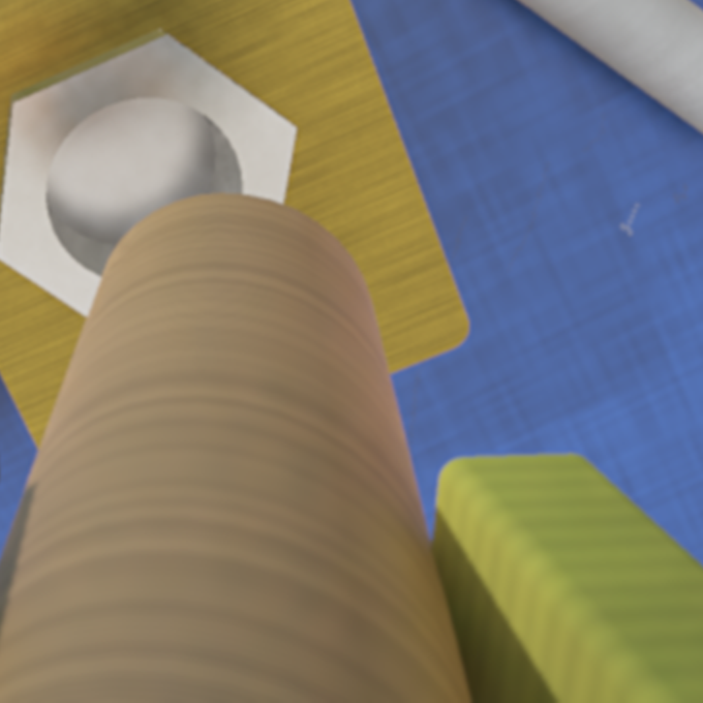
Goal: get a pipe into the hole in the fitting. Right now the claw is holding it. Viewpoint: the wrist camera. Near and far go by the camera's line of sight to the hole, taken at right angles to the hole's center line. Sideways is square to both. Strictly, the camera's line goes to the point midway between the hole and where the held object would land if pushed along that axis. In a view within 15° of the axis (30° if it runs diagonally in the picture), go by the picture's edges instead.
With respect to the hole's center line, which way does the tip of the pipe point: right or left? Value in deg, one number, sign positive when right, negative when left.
14
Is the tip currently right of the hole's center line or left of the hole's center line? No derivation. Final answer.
Right
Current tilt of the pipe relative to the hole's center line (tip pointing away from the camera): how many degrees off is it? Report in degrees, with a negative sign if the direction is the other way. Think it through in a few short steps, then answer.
Tip at x=230, y=319
30 mm back along its center line: x=220, y=488
If it were straight, that would be at x=336, y=498
The difference has a component of 49.9 px toward the camera
At about 11.39 px/mm, that's 49.9 / 11.39 = 4.4 mm
Its tail end leans asin(4.4 / 30) = 8° that way, so its tip points away from the camera
So: 8
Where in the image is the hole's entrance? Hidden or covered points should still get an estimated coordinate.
x=144, y=193
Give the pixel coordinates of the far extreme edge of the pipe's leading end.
x=290, y=433
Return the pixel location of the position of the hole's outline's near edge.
x=96, y=111
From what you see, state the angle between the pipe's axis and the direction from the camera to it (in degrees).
25°
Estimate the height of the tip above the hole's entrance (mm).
43.7 mm
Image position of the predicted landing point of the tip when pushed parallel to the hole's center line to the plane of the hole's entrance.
x=150, y=184
